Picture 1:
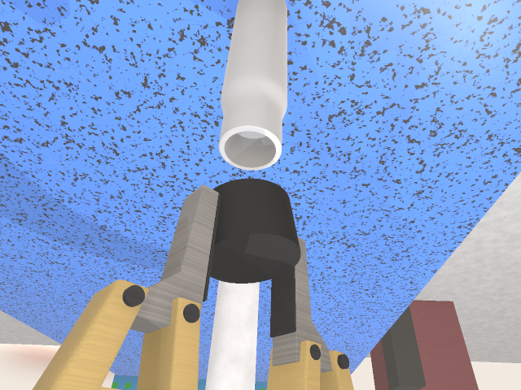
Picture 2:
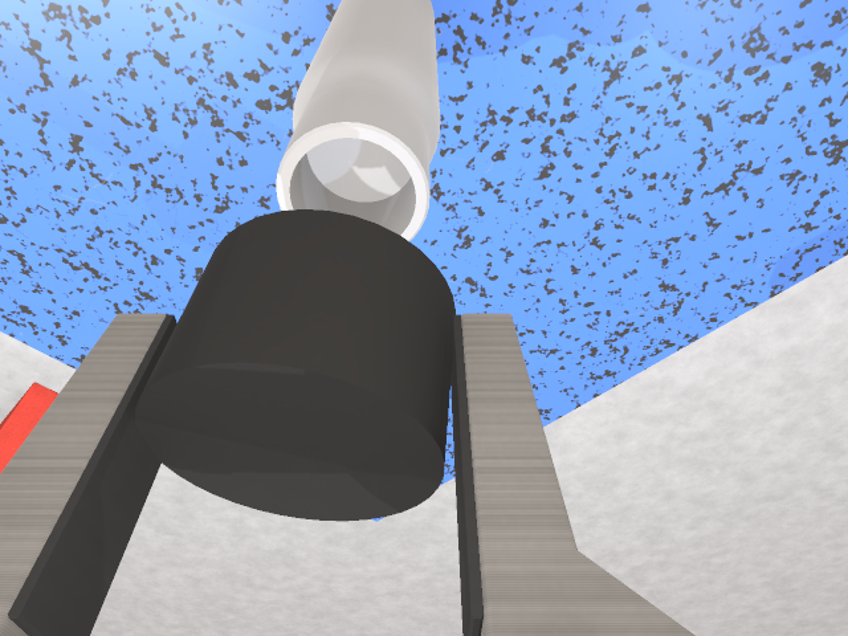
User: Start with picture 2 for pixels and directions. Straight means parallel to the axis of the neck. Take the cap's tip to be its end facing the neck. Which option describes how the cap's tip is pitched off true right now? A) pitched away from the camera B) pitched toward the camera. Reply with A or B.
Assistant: B

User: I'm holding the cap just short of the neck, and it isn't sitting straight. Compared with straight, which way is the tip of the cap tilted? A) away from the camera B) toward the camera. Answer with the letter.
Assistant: B

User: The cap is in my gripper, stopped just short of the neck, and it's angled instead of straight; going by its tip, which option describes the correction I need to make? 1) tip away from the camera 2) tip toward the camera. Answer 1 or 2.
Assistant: 1

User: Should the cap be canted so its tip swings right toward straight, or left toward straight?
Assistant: Left

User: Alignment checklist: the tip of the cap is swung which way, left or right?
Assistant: right

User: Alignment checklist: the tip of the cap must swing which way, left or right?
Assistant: left
